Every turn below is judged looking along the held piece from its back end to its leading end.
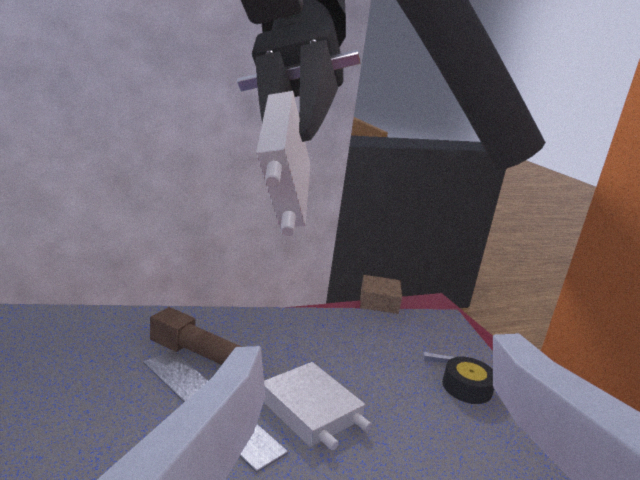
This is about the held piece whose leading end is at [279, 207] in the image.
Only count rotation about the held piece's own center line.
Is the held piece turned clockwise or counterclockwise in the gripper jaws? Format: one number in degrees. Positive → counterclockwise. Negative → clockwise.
4
